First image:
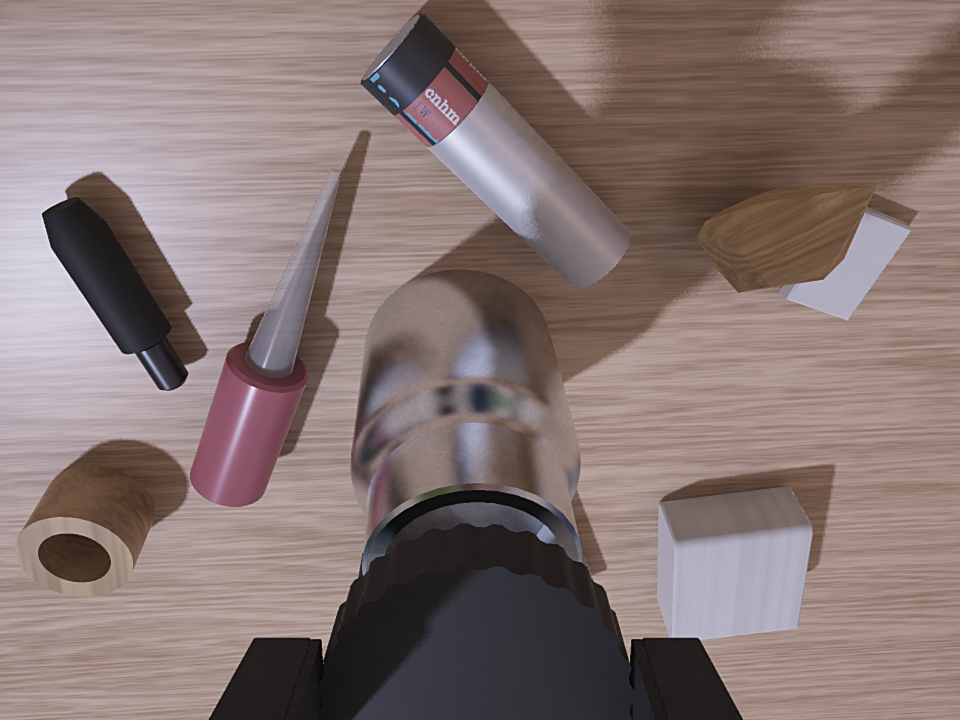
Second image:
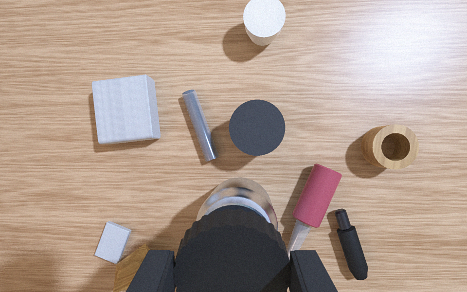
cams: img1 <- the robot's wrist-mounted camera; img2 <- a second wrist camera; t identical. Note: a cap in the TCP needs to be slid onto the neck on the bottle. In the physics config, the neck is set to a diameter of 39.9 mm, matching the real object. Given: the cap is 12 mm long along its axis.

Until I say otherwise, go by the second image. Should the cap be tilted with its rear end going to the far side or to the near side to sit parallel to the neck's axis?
near side
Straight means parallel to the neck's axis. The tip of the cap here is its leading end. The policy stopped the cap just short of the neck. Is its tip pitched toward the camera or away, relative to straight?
Its tip is pitched toward the camera.
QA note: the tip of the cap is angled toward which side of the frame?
Left
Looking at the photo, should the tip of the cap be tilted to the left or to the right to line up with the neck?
To the right.
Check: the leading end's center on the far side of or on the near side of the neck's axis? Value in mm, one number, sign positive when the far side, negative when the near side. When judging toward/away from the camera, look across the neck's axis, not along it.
-0.2
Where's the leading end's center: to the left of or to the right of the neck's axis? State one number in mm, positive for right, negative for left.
0.3
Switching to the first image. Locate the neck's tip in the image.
[473, 570]
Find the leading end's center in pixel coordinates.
[476, 653]
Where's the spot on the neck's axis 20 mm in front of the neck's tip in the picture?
[479, 665]
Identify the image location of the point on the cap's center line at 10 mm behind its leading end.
[476, 696]
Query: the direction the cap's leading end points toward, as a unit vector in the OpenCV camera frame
[0.00, -0.28, 0.96]
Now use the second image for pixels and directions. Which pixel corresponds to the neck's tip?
[233, 243]
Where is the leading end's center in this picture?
[232, 257]
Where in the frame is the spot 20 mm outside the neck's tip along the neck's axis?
[231, 259]
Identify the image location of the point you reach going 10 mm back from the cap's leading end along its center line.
[232, 273]
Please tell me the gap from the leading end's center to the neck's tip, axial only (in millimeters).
17.5
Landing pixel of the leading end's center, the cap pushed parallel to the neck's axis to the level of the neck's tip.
[234, 243]
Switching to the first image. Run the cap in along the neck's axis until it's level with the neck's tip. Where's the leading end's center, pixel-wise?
[471, 570]
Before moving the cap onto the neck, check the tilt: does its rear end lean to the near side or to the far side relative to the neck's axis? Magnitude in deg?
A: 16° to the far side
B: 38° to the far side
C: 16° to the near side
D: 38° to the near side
C
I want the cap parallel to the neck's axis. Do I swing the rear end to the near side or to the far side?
far side
